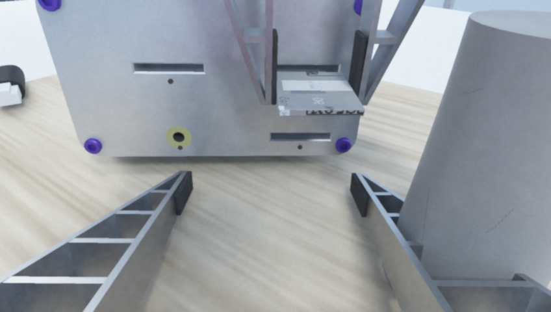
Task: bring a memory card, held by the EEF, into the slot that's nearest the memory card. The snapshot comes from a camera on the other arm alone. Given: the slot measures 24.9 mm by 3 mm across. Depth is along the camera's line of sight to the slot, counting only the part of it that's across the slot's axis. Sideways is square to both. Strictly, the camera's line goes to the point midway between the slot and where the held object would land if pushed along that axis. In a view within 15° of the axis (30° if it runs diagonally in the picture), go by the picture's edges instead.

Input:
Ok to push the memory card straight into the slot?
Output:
Yes. It's lined up and straight, so push it straight in.
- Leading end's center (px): [307, 74]
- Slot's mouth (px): [305, 69]
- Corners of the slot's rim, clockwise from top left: [271, 64], [339, 65], [338, 73], [271, 73]
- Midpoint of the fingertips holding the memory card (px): [312, 100]
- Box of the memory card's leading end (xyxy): [274, 71, 341, 77]
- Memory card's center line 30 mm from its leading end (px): [320, 109]
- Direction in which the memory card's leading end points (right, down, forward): [-0.05, -0.53, 0.84]
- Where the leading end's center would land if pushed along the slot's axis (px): [305, 69]
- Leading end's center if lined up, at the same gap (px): [307, 73]
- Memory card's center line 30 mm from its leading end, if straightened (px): [321, 109]
